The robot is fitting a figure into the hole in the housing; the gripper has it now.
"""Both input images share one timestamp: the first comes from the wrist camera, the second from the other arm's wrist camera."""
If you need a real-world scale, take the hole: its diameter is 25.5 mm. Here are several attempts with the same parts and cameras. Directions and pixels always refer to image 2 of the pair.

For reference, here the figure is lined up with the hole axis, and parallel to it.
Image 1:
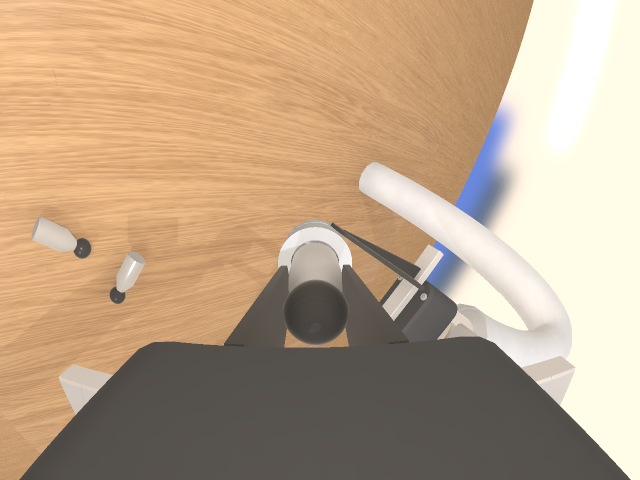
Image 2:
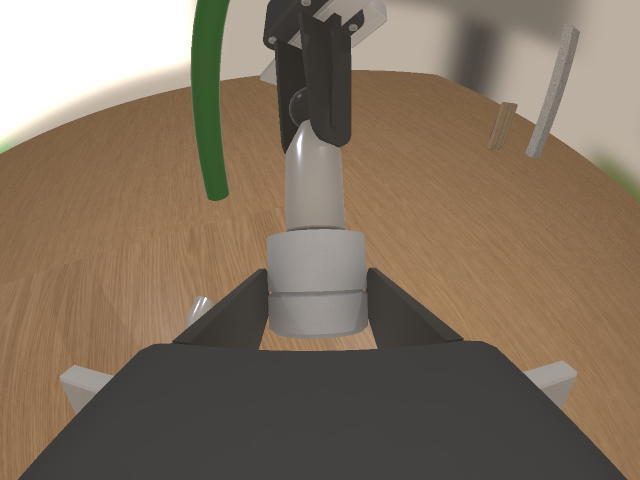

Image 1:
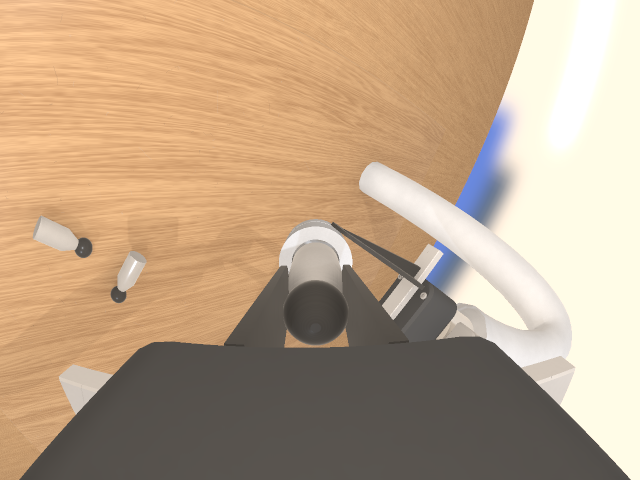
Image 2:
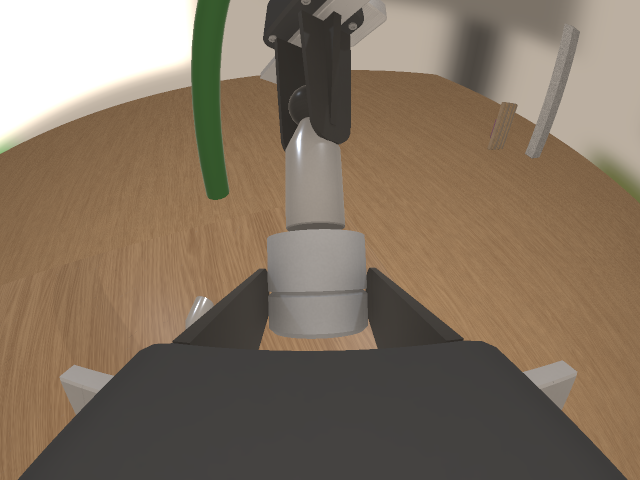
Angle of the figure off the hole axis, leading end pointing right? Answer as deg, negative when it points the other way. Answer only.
0
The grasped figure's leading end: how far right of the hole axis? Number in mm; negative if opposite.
0.0
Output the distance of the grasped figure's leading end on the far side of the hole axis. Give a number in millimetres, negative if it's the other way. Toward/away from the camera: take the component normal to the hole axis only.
0.1
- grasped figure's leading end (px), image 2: (315, 228)

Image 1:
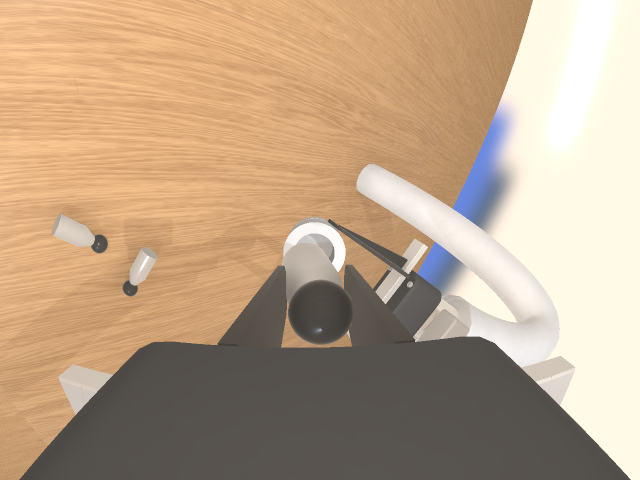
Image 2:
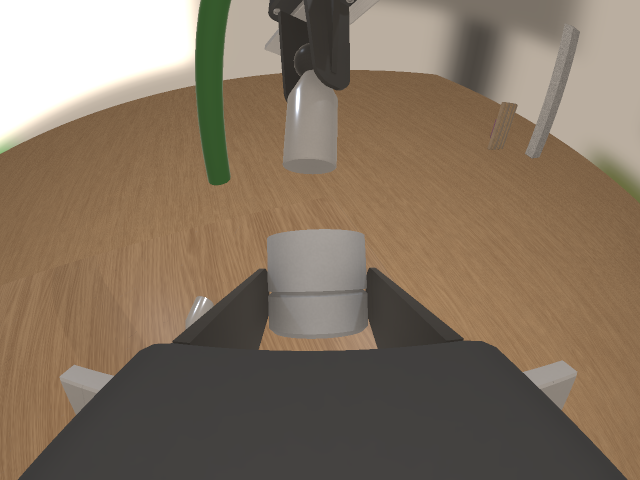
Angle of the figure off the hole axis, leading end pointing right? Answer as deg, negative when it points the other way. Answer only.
-4
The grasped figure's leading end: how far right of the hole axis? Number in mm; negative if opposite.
-1.8
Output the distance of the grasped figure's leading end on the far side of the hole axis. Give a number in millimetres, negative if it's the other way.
4.6
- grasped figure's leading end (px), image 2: (309, 167)

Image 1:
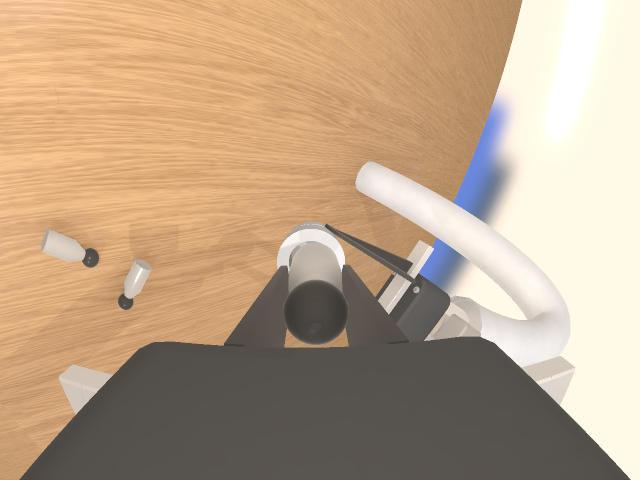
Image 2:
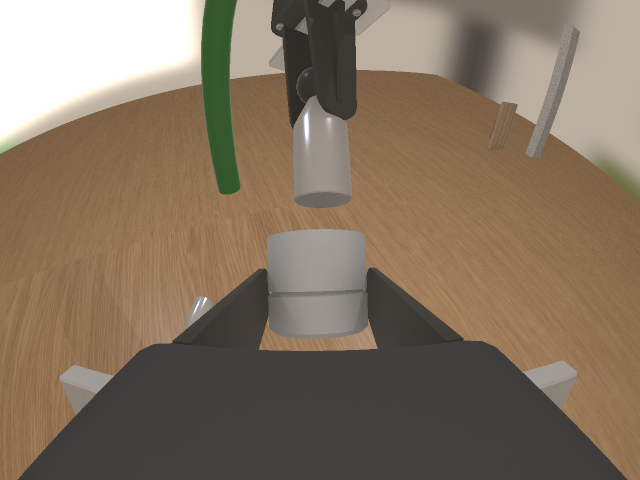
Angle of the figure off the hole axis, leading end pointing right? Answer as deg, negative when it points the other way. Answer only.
0
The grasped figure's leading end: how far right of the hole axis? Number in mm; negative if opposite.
3.5
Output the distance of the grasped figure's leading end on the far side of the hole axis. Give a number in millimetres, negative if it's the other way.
-0.4
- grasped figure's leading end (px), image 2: (323, 200)

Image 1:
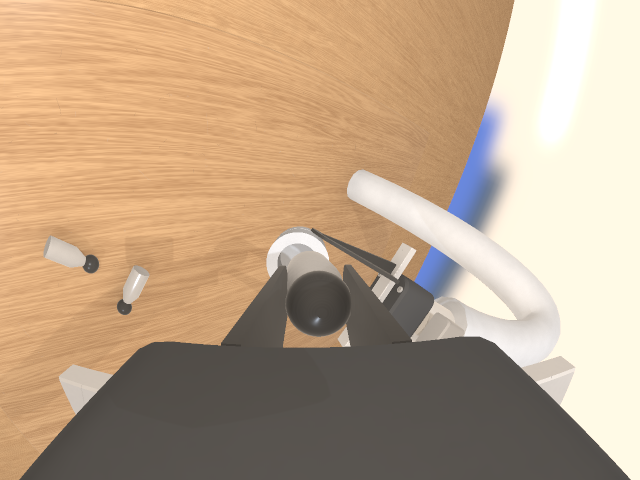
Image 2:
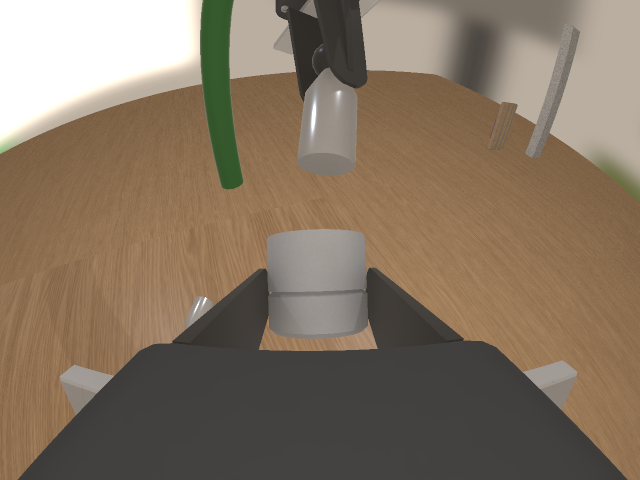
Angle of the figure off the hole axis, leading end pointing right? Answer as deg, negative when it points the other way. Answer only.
-6
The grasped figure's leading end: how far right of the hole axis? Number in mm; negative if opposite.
5.2
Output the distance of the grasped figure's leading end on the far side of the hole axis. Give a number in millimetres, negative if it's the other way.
-5.3
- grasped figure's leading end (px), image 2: (326, 165)
